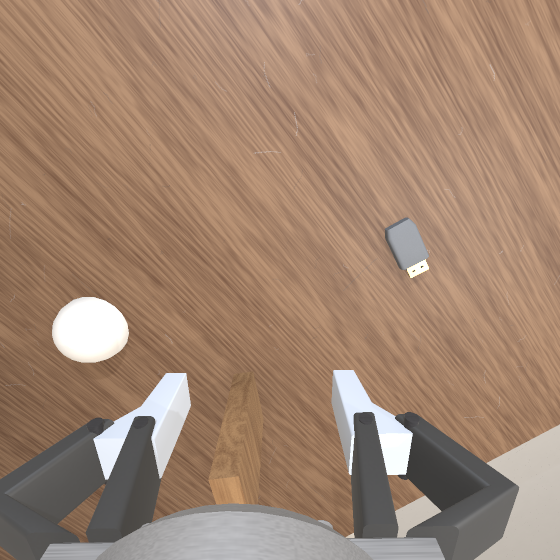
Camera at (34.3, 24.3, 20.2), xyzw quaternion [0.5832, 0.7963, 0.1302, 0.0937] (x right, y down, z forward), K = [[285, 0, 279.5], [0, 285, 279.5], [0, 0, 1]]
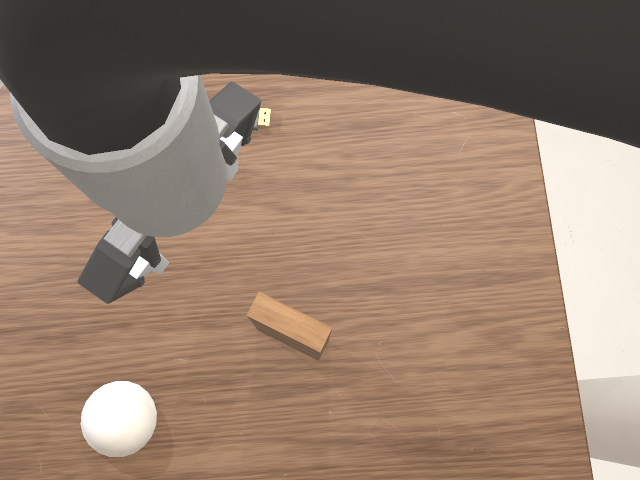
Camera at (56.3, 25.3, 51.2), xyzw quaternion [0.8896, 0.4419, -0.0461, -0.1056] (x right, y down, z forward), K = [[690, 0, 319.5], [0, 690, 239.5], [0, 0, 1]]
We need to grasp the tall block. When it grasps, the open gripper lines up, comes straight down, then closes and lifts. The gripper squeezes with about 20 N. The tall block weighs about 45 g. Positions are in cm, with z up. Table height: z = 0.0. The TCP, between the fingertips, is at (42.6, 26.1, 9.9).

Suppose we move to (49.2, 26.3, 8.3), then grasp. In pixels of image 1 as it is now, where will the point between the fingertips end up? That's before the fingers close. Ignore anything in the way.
(232, 463)

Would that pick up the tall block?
Yes.
